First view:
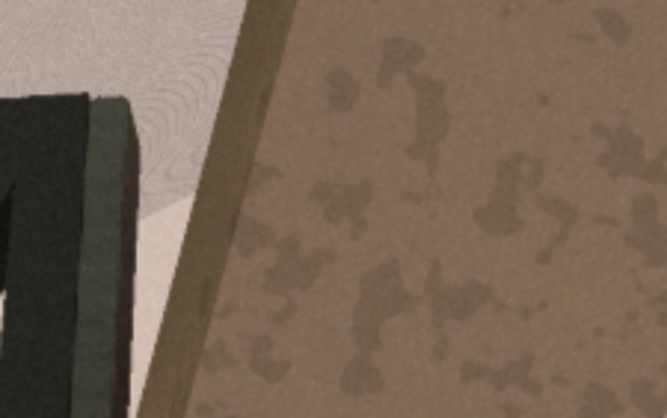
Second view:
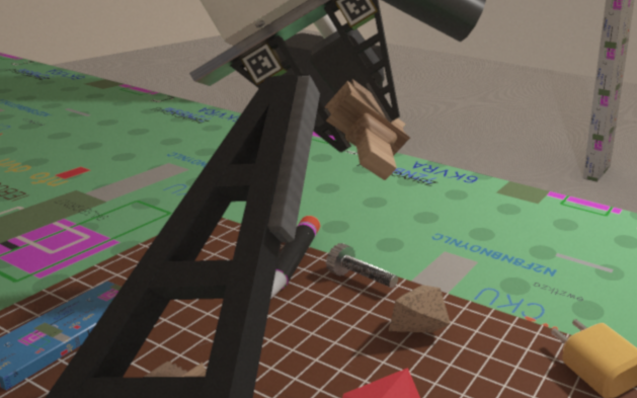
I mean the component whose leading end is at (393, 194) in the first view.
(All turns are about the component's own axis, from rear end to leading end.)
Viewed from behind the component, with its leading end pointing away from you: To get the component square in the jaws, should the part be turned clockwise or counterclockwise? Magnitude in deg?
Counterclockwise, 18°

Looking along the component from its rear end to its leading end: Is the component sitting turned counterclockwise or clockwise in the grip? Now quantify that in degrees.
Clockwise, 18°

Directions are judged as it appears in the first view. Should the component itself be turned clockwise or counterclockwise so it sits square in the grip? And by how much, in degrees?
Counterclockwise, 18°
